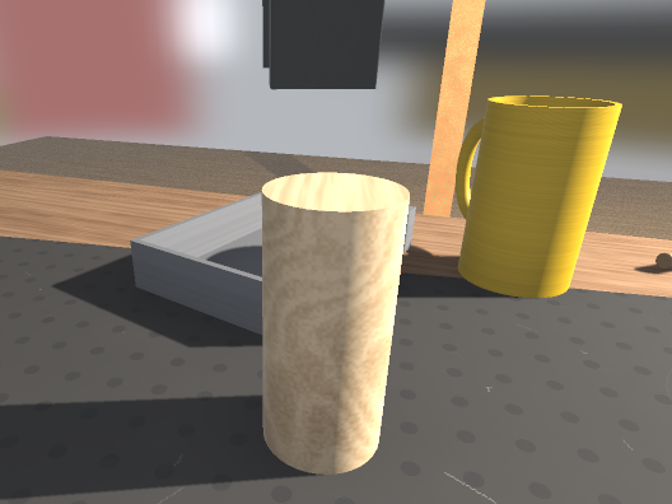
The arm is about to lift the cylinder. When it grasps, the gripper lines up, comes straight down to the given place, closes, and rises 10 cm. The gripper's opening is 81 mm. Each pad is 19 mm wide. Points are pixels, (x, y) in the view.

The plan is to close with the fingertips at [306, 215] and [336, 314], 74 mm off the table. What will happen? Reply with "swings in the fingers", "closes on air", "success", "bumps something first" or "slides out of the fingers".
success
